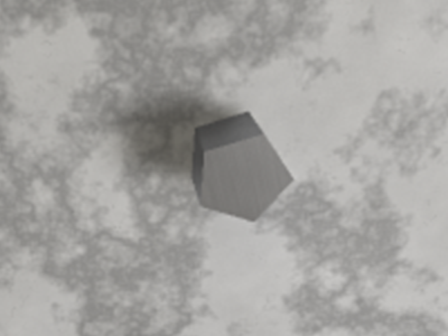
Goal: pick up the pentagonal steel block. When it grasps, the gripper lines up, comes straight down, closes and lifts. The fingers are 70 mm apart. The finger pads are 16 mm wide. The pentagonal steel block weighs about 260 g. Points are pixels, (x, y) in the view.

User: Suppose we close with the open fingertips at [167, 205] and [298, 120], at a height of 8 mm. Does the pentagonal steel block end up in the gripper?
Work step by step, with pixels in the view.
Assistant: Way in: clear.
The fingers overlap it by 23 mm from their tips.
Width at the pads: 38 mm
Once gripped, the pads press on it head-on.
Weight: about 260 g
Center of mass: [236, 165], 2 mm horizontally from the middle of where it's gripped
The pads can hold that.
Answer: Yes.
